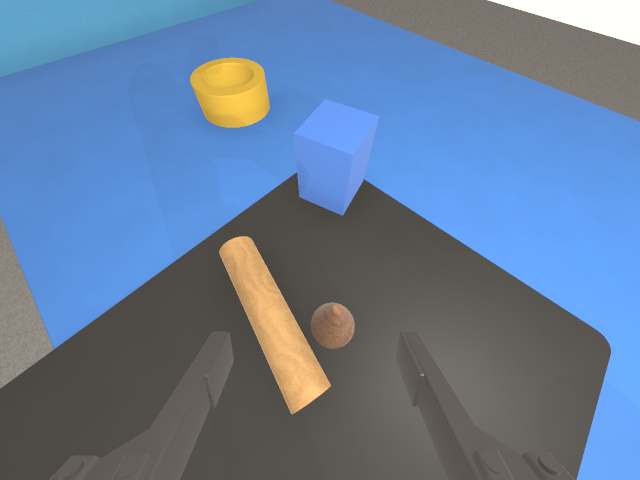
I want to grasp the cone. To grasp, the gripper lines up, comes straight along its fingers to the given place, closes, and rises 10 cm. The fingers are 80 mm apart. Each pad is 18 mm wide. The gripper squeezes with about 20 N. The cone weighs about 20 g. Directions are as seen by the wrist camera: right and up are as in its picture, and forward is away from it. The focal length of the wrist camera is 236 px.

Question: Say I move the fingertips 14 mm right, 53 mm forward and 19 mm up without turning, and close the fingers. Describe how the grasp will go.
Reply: The fingers miss it, and close on air.

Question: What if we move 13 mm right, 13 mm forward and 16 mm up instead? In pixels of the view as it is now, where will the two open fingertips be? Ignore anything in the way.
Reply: [264, 304] and [412, 305]

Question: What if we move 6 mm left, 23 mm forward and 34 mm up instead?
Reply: [236, 269] and [374, 270]

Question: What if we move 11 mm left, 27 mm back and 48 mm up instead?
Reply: [174, 247] and [389, 248]

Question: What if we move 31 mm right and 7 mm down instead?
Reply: [297, 361] and [461, 360]

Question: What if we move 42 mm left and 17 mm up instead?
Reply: [144, 310] and [310, 310]

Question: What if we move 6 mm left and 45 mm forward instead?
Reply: [247, 316] and [366, 316]
